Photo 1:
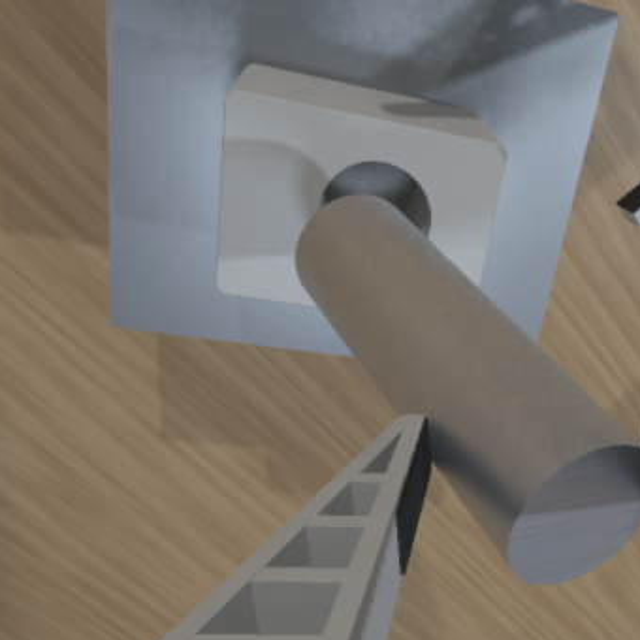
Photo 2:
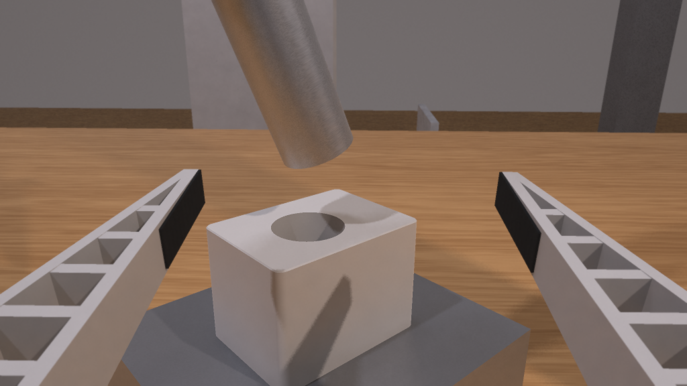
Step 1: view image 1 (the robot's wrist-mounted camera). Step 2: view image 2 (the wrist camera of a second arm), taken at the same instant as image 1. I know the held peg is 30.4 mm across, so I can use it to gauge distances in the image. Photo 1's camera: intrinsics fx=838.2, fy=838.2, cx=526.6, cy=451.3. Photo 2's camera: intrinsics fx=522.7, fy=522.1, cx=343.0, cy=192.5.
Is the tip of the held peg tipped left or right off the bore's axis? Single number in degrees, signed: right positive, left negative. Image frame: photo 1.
-19

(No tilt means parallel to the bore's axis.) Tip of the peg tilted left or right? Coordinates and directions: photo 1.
Left

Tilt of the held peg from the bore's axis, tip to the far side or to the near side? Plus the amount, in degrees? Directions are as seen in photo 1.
Near side, 10°

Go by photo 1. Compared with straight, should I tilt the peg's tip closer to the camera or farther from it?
Farther from the camera.
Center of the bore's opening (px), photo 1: (375, 218)
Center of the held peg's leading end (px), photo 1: (355, 254)
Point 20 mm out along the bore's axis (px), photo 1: (379, 240)
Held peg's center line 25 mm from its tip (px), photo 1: (396, 301)
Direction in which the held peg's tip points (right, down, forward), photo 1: [-0.51, -0.58, 0.64]
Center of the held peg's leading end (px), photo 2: (317, 148)
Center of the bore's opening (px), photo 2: (308, 226)
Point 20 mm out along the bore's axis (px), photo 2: (307, 181)
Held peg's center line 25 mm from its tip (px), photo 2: (295, 93)
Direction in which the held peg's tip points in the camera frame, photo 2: [0.32, 0.82, 0.48]
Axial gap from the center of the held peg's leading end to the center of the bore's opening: 32 mm
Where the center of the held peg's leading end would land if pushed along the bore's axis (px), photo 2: (318, 221)
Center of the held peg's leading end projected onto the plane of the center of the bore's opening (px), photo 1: (352, 217)
